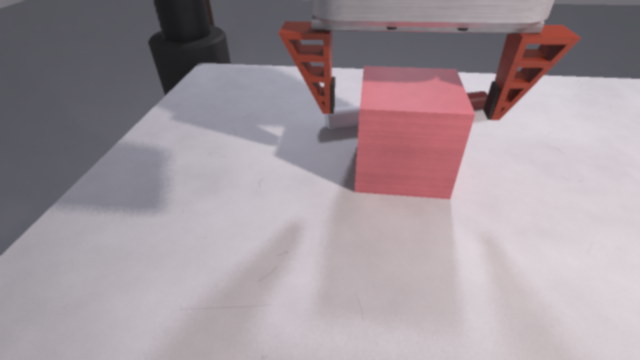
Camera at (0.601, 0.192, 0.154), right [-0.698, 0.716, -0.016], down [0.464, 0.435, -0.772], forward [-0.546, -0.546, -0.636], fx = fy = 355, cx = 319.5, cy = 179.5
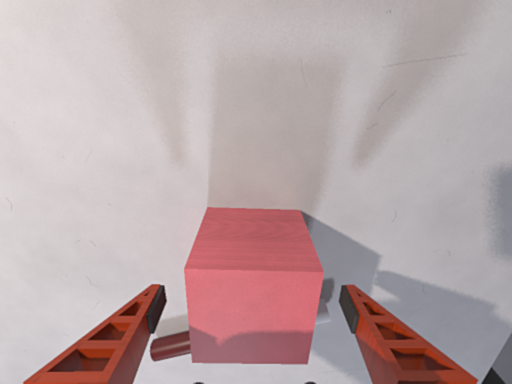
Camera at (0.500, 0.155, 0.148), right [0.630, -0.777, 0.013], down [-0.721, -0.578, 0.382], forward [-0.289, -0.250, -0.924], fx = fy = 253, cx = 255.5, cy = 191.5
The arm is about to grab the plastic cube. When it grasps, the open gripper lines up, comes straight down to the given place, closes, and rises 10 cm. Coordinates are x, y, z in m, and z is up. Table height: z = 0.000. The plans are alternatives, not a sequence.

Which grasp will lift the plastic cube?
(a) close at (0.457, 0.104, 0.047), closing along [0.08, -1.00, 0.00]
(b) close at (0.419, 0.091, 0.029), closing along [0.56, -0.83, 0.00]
(b)

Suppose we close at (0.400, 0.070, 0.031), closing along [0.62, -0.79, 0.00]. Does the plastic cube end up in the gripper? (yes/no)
yes

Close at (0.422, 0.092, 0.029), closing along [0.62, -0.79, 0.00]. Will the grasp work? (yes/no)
yes

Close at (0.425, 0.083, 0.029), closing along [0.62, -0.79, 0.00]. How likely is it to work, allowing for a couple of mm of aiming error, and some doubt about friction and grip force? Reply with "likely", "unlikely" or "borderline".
likely

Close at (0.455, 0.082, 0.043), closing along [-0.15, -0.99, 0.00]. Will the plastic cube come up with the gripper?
No.

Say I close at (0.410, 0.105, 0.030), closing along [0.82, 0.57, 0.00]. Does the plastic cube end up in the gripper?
Yes.

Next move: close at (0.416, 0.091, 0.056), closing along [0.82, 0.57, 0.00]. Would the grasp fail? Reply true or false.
false
